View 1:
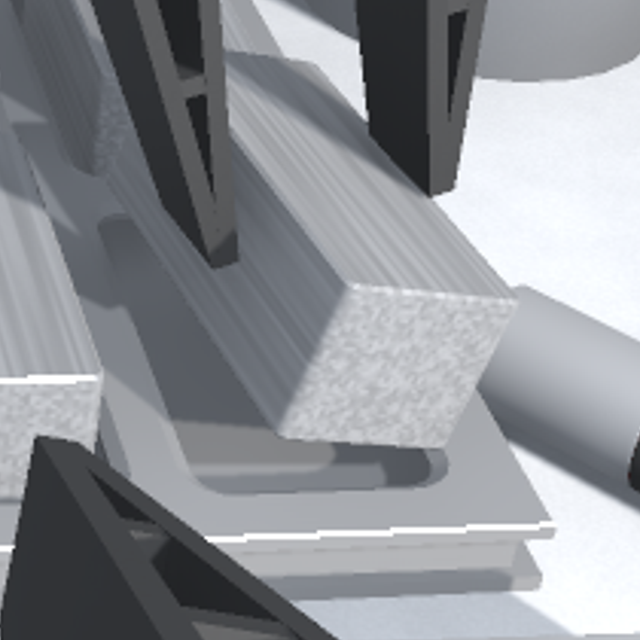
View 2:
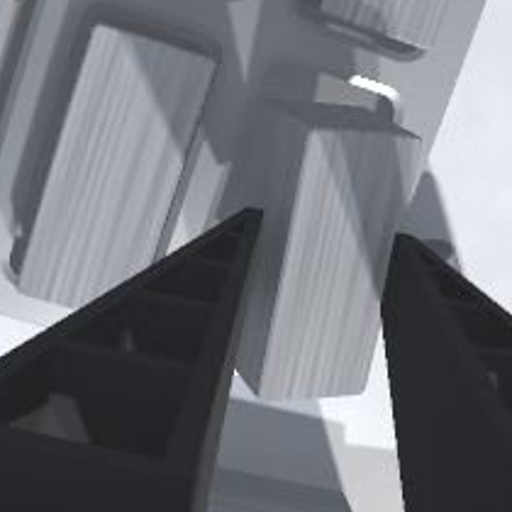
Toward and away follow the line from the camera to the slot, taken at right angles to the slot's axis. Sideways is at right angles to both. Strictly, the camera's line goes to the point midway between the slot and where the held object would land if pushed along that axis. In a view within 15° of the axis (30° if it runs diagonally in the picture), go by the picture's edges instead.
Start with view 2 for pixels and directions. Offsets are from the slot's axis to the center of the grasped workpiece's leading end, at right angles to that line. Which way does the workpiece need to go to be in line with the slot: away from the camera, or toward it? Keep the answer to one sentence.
It needs to go toward the camera.

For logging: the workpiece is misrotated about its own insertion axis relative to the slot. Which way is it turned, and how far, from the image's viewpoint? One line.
counterclockwise 9.6 degrees

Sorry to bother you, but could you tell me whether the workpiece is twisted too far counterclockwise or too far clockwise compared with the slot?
Counterclockwise

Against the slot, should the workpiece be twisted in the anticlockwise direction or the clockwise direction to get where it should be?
clockwise

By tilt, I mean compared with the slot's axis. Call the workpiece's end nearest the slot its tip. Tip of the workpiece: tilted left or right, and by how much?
Left by 9.6°

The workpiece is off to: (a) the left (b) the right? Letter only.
a

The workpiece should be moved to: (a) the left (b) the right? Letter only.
b

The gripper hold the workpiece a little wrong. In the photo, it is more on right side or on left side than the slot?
Left side

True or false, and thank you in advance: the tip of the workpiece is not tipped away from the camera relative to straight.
True
